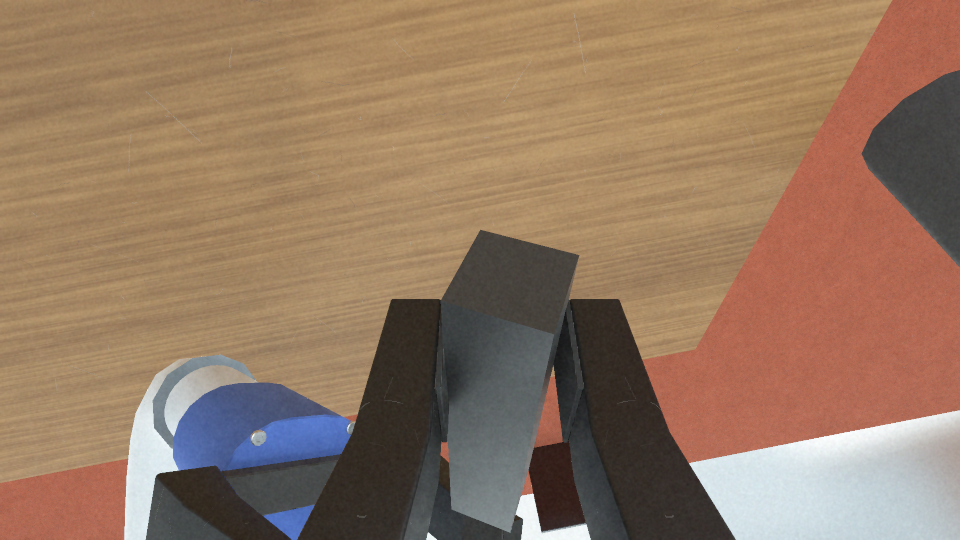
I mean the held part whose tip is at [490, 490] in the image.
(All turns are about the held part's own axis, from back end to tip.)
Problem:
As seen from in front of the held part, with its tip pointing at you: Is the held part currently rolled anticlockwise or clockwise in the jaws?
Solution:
Anticlockwise
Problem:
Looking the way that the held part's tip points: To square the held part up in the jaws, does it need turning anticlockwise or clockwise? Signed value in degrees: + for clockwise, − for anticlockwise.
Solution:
-20
